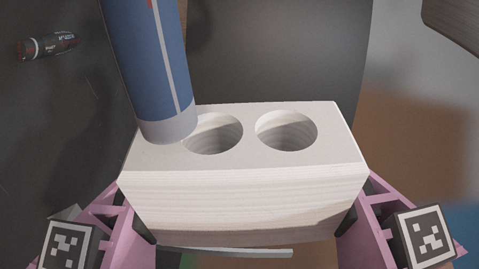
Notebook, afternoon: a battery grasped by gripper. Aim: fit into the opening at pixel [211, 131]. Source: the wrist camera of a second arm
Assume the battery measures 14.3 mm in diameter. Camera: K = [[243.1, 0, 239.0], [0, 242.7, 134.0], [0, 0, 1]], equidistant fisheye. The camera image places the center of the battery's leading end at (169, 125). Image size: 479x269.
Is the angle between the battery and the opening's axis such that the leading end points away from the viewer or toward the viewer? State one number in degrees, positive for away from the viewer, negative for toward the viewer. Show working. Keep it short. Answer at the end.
If it were straight, the battery would be seen about 53° from end-on
It's seen about 52° from end-on
Its rear end leans 53 - 52 = 1° toward the viewer, so its leading end points away from the viewer
Final answer: 1
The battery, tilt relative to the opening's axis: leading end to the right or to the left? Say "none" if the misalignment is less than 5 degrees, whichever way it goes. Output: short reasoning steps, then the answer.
Leading end at (169, 125)
20 mm back along its center line: (148, 49)
If it were straight, that would be at (150, 48)
The difference has a component of 1.9 px to the left
At about 4.96 px/mm, that's 1.9 / 4.96 = 0.4 mm
Its rear end leans asin(0.4 / 20) = 1° that way, so its leading end points to the right
Final answer: none
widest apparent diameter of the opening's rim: 64 px
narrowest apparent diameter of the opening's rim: 42 px
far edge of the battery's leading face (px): (167, 108)
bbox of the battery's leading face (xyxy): [142, 107, 198, 146]
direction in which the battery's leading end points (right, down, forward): [0.05, 0.73, 0.69]
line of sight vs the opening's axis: 49 degrees
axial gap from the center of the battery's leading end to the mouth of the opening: 2.5 mm
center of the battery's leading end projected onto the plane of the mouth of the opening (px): (171, 132)
